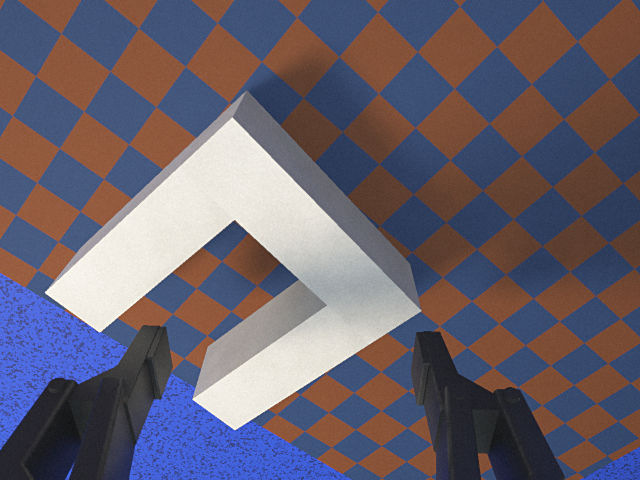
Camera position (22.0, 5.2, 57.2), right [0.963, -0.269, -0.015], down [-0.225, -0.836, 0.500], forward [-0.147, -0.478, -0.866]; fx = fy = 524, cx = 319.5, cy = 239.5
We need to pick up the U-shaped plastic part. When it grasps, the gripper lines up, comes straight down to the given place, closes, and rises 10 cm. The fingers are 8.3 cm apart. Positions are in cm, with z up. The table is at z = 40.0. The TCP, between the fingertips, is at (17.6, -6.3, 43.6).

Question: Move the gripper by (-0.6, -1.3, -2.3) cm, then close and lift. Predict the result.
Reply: It's held firmly, and lifts cleanly.

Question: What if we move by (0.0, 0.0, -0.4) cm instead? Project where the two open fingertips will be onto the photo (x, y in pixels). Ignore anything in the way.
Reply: (173, 338) and (411, 343)
